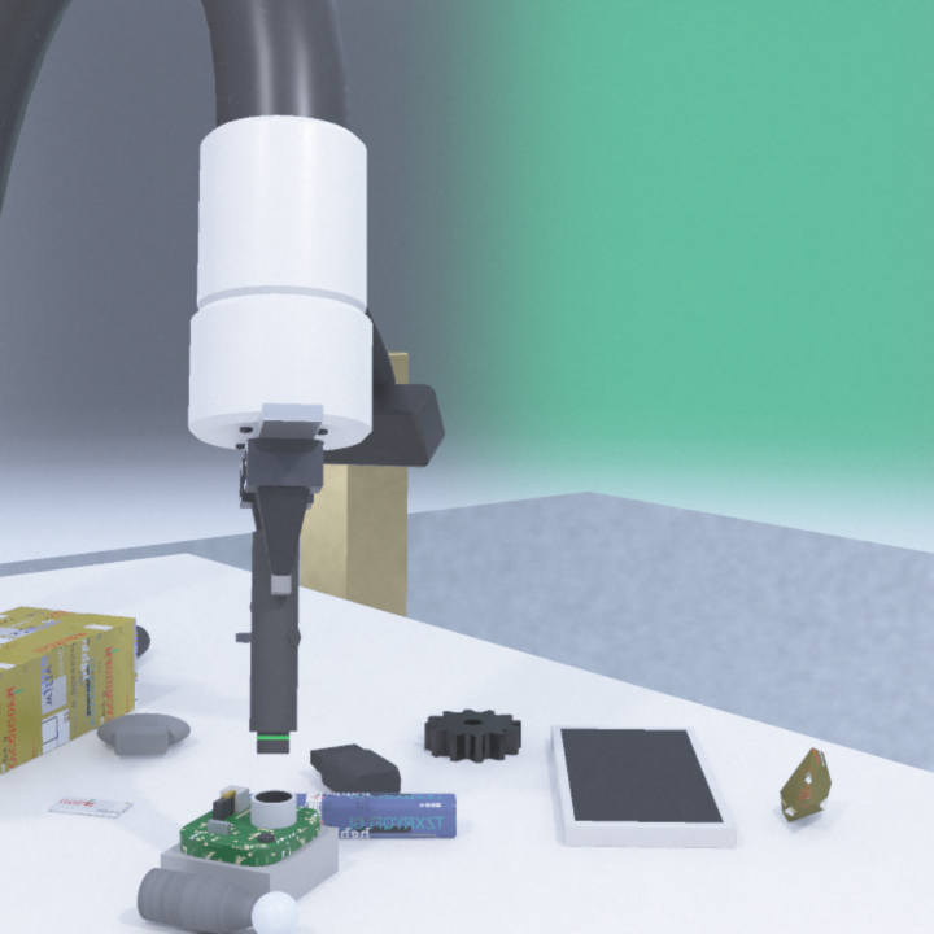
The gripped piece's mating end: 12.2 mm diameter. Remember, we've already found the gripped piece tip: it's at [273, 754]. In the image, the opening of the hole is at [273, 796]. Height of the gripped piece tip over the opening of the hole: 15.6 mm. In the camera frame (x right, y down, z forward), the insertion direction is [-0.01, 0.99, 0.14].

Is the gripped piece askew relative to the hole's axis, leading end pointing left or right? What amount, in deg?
left, 1 degree

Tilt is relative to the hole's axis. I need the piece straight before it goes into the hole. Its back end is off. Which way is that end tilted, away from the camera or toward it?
Away from the camera.

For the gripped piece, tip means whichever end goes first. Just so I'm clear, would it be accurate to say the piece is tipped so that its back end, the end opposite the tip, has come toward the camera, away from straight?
No

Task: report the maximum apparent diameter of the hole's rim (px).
38 px

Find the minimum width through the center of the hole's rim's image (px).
12 px

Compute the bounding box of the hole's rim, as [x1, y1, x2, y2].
[254, 790, 292, 803]

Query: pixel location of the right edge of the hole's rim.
[292, 796]

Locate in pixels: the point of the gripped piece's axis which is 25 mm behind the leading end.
[273, 685]

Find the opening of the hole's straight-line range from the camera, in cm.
63.8 cm

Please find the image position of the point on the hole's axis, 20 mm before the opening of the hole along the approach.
[273, 743]

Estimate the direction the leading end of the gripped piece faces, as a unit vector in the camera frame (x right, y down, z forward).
[0.01, 0.99, -0.17]

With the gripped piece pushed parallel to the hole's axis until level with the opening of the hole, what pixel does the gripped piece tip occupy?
[273, 795]

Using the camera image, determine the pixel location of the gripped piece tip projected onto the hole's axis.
[273, 755]
